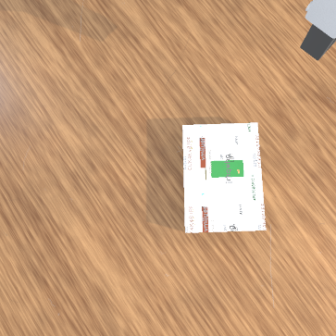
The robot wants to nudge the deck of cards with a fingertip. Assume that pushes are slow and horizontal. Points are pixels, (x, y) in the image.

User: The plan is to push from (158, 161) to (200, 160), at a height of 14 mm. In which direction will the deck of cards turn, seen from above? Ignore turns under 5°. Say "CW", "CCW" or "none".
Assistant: CW
